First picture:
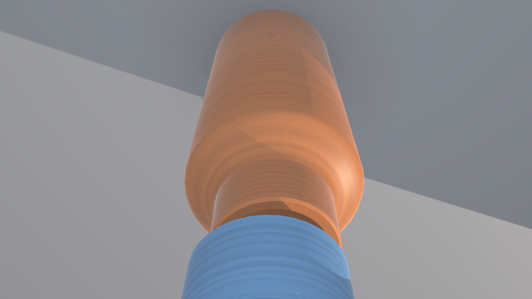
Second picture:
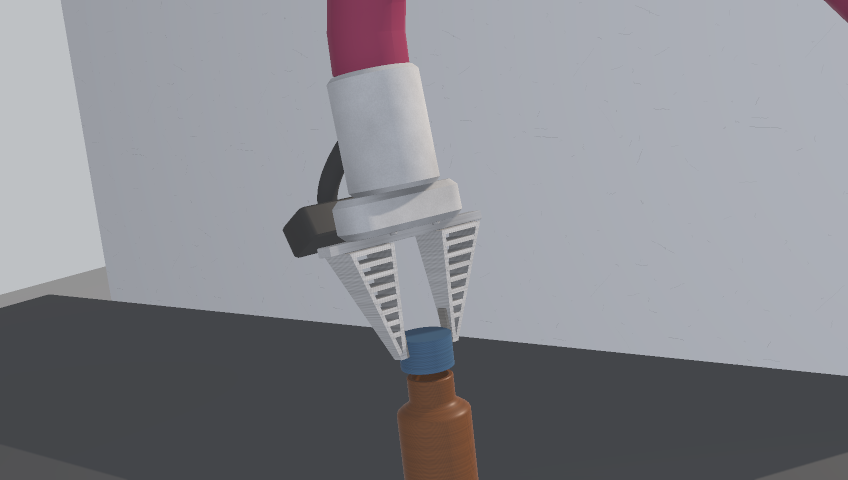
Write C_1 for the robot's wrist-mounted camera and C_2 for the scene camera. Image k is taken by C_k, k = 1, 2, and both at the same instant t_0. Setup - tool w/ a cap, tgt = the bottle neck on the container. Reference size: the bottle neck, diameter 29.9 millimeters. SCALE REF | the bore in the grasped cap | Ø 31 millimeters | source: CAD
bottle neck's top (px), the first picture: (275, 252)
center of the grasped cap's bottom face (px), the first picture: (267, 276)
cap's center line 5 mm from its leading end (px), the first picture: (267, 294)
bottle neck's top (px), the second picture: (429, 374)
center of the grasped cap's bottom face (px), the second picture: (427, 366)
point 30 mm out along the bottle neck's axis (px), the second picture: (424, 329)
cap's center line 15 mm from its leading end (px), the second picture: (425, 343)
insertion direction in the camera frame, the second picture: [0.11, 0.98, 0.18]
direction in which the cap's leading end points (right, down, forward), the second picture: [0.11, 0.98, 0.18]
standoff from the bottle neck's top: 6.4 mm
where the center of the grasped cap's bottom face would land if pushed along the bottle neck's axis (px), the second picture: (428, 375)
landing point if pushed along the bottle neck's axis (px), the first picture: (267, 255)
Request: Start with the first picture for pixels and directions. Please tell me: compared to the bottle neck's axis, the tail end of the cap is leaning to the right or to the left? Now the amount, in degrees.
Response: 0.0°
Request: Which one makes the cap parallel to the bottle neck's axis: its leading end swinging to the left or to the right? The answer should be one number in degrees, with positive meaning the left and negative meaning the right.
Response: 0.0
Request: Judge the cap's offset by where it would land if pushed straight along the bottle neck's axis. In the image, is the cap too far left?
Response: Yes
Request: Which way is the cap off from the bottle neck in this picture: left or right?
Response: left
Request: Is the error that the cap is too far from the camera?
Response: Yes
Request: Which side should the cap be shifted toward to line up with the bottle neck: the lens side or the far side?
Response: the lens side
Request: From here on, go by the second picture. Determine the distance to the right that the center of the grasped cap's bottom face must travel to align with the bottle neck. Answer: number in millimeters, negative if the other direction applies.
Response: 0.7
